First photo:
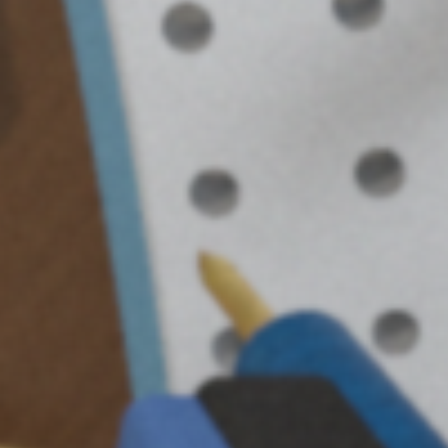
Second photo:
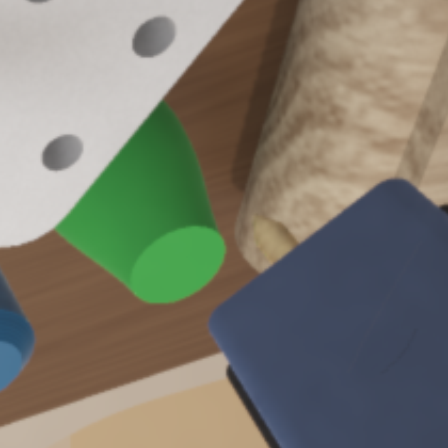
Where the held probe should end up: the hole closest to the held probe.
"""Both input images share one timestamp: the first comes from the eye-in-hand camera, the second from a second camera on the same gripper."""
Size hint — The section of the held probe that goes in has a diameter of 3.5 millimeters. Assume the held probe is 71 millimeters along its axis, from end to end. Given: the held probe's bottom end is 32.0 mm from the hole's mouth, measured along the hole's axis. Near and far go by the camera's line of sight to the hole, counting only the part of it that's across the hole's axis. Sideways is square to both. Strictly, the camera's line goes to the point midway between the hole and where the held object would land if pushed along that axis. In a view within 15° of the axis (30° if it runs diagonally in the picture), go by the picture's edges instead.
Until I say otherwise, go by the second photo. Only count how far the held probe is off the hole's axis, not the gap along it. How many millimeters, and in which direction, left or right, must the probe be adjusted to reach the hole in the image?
4.1 mm, right
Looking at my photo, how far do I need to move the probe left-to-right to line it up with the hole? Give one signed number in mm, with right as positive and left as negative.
+4.1 mm
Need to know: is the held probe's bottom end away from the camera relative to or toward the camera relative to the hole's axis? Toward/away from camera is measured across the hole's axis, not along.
Away
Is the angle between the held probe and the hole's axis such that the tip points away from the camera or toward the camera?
Away
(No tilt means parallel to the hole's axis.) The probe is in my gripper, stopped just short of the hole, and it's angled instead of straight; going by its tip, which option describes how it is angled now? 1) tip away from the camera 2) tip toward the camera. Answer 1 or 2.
1
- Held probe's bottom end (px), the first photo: (198, 251)
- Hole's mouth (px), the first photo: (214, 193)
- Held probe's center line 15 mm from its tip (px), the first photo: (253, 319)
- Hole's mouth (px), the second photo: (154, 37)
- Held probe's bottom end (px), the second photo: (255, 216)
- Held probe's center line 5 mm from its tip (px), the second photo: (269, 234)
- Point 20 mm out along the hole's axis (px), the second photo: (227, 124)
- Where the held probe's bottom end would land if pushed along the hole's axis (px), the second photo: (135, 66)
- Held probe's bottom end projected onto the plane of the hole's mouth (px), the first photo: (202, 156)
